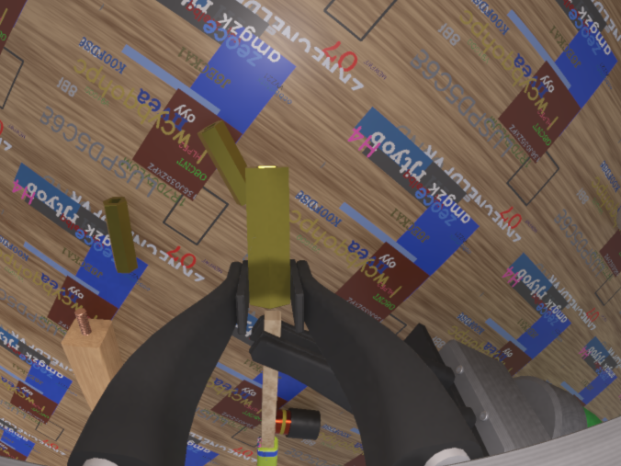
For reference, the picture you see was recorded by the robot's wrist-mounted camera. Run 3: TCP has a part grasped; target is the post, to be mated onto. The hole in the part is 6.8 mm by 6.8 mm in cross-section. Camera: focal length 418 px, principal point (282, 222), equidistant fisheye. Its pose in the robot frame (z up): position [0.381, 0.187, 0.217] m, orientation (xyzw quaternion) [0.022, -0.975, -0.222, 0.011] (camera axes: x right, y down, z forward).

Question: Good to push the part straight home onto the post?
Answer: No. Tilt the part's tail end 3° to the right and 12° nearer to the camera, pivoting on its leading end. Shift the part 0.13 cm to the right and 1.02 cm further from the camera. Then push it straight on.

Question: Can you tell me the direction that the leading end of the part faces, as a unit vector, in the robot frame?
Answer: [-0.06, 0.96, 0.26]

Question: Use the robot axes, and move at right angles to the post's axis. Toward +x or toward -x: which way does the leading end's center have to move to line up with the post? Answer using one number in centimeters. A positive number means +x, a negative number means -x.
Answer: -0.14

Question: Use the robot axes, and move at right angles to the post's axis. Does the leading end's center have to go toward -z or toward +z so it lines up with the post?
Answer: -z

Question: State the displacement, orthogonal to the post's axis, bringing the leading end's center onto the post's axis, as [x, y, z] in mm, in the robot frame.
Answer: [-1.4, 0.5, -10.2]
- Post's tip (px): (272, 315)
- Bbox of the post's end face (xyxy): [264, 310, 281, 320]
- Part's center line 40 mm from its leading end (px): (267, 184)
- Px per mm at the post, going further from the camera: 1.5
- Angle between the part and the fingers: 90°
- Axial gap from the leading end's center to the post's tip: 1.34 cm
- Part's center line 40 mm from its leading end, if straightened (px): (274, 190)
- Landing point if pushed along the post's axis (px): (268, 331)
